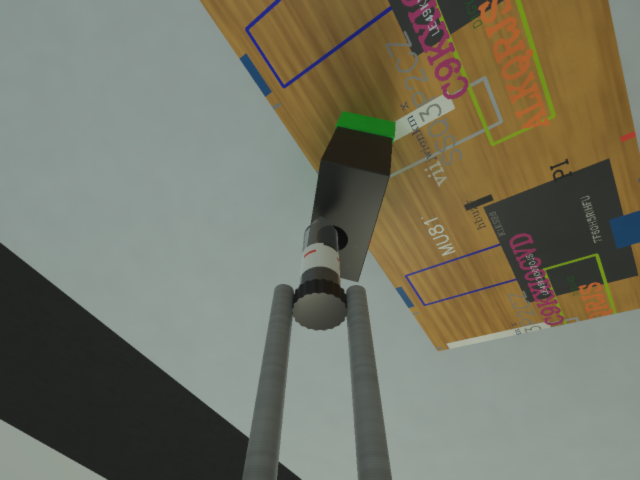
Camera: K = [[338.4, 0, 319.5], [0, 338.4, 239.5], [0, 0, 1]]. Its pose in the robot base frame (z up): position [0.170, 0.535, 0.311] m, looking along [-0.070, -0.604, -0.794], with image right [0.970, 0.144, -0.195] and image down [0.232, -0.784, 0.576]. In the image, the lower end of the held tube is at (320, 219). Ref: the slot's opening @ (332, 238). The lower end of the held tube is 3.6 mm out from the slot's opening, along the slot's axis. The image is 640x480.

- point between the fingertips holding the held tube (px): (319, 293)
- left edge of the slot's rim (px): (317, 233)
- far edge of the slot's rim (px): (328, 250)
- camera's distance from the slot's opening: 21.9 cm
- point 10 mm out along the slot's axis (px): (329, 247)
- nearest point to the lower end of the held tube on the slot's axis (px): (331, 241)
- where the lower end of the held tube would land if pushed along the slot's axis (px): (322, 216)
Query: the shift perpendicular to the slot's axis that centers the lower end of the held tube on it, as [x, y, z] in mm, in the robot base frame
[9.1, -14.6, 0.0]
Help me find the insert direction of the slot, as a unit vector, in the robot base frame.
[0.00, 0.00, -1.00]
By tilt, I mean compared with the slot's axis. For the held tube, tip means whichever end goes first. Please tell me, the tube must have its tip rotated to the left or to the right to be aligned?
To the right.
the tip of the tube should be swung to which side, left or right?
right
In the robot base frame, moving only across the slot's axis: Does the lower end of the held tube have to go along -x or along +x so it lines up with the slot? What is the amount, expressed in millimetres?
9 mm +x
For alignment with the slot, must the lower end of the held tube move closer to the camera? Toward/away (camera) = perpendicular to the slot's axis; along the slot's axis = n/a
no
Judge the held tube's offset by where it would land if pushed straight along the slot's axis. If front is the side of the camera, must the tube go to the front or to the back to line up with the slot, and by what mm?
To the back, 14 mm.
